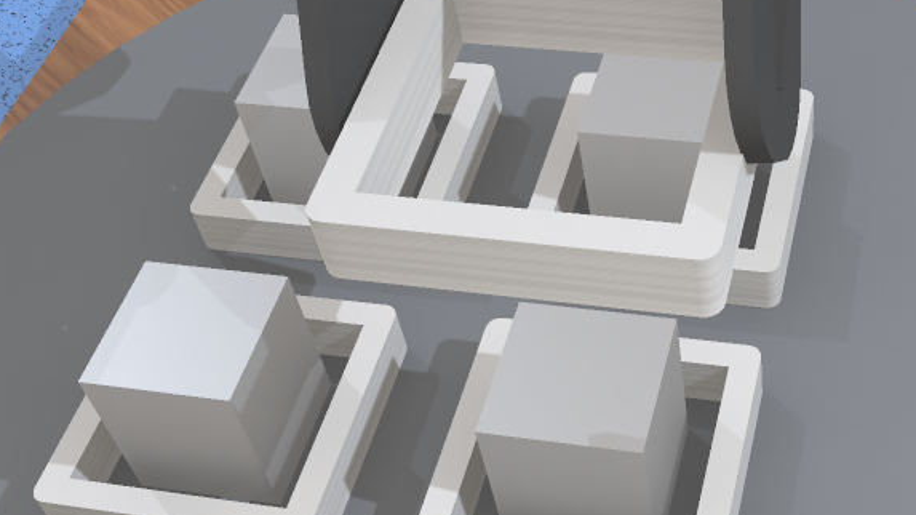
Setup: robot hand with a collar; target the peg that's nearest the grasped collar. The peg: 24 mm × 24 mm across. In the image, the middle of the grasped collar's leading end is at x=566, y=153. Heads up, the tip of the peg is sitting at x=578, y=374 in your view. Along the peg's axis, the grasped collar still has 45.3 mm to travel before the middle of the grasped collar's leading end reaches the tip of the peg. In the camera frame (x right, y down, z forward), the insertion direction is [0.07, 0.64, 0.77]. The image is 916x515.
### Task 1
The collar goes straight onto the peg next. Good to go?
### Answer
Yes. It's lined up and straight, so slide it straight on.
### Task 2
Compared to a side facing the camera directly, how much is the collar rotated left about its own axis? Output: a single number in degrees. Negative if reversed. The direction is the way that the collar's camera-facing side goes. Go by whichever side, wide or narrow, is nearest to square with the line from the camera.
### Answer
21
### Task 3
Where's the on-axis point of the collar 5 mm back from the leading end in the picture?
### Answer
x=560, y=122
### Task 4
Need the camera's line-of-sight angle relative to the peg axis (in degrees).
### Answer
38°
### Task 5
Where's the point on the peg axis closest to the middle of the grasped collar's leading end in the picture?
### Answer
x=534, y=141
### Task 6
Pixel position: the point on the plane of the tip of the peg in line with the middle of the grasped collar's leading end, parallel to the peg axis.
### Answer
x=605, y=386
